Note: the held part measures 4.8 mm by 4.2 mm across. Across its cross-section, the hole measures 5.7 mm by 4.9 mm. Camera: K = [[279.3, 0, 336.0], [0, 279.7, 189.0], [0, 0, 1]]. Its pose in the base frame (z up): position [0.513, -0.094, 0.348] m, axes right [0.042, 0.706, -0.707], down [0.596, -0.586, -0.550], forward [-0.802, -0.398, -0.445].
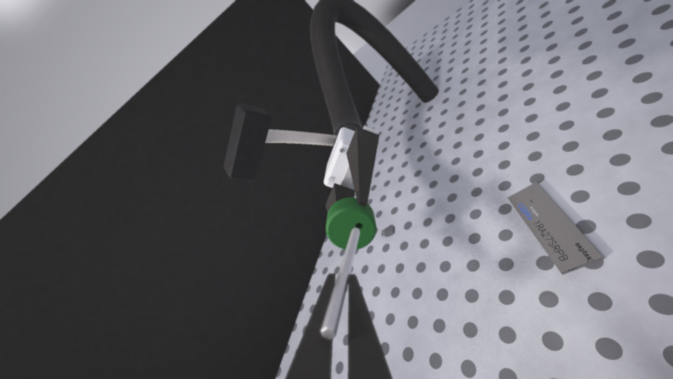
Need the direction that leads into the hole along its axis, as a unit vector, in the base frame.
[-0.98, -0.09, -0.20]

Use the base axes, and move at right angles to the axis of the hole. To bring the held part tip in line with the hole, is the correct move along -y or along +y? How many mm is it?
-y, 8.2 mm

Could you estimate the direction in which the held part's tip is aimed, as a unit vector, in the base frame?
[-0.92, -0.08, -0.39]
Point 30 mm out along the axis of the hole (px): (361, 254)
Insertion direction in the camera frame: [0.04, -0.42, 0.91]

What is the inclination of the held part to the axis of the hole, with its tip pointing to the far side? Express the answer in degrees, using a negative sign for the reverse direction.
8.7

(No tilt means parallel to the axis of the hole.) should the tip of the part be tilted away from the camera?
no

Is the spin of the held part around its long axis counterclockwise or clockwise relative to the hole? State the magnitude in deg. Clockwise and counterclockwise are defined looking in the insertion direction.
Unclear from this view: somewhere between 26.0° clockwise and 12.0° counterclockwise. A closer look or another angle would help.

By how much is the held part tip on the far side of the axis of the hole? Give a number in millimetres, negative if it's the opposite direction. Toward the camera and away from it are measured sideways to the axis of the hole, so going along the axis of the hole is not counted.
-15.4

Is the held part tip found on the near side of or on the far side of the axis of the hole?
Near side
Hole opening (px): (359, 226)
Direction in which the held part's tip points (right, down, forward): [0.18, -0.28, 0.94]
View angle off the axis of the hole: 32.4°

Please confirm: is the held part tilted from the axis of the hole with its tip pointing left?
No
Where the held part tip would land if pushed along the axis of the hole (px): (354, 206)
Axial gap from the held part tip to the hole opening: 29.1 mm

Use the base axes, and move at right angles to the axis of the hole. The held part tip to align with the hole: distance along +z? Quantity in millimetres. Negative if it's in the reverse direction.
-12.8
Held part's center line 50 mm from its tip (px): (341, 286)
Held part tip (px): (355, 231)
